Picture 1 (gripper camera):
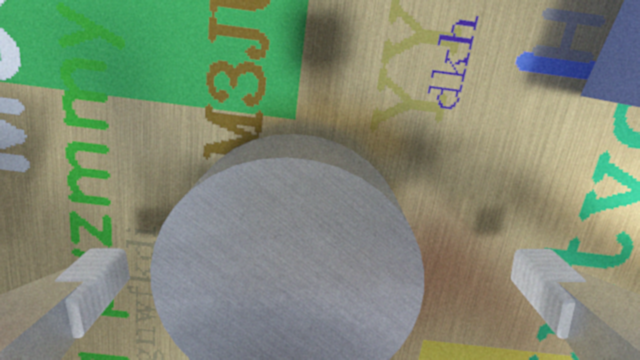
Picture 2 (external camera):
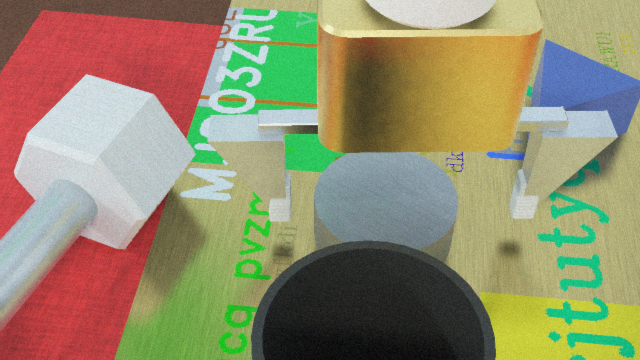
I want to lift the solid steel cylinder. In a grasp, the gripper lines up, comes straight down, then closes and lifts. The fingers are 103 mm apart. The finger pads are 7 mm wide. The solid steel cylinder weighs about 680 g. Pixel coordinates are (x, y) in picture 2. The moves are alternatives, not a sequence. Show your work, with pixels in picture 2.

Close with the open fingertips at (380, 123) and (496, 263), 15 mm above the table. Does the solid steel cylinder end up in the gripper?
Way in: clear.
The fingers overlap it by 10 mm from their tips.
They meet a corner or a slope.
That's too steep for friction to hold.
Answer: No.

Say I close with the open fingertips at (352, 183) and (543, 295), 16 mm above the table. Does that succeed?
Way in: a finger hits the solid steel cylinder at (345, 174).
Answer: No

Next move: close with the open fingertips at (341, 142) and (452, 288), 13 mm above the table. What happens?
Way in: clear.
The fingers overlap it by 13 mm from their tips.
Width at the pads: 65 mm
Once gripped, the pads press on it head-on.
Weight: about 680 g
Center of mass: (384, 215), 5 mm horizontally from the middle of where it's gripped
The pads can hold that.
Answer: It's held firmly, and lifts cleanly.

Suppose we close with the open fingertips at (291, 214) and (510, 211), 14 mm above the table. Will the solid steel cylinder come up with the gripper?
Way in: clear.
The fingers overlap it by 11 mm from their tips.
Width at the pads: 65 mm
Once gripped, the pads press on it head-on.
Weight: about 680 g
Center of mass: (384, 215), 1 mm horizontally from the middle of where it's gripped
The pads can hold that.
Answer: Yes.

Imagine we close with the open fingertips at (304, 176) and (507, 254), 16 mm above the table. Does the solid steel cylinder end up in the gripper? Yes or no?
Way in: clear.
The fingers overlap it by 9 mm from their tips.
Width at the pads: 66 mm
Once gripped, the pads press on it head-on.
Weight: about 680 g
Center of mass: (384, 215), 2 mm horizontally from the middle of where it's gripped
The pads can hold that.
Answer: Yes
